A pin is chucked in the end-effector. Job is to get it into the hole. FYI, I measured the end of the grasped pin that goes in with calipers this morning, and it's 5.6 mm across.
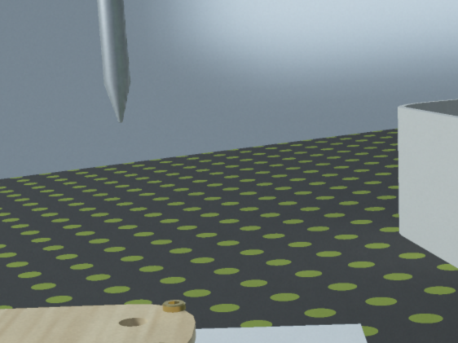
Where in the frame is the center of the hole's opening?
(133, 322)
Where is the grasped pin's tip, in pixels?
(120, 122)
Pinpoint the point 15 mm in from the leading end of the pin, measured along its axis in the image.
(114, 51)
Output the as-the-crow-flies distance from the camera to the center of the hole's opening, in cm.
20.3 cm
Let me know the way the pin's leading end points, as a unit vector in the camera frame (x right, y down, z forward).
[0.08, 0.99, -0.08]
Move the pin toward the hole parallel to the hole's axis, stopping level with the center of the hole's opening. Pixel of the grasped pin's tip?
(137, 324)
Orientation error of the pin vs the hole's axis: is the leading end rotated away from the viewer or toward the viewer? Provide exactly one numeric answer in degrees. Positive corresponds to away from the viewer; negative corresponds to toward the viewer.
-18
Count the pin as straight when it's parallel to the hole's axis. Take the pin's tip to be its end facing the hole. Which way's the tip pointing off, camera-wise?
Toward the camera.
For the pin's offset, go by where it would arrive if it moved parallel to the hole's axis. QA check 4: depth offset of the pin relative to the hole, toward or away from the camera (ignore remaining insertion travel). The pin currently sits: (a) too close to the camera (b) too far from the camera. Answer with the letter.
a
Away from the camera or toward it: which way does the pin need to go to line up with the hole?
away
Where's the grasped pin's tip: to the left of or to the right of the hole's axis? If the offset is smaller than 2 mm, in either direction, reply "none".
none
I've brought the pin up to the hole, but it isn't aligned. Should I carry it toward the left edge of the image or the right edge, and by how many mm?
The left edge, 1 mm
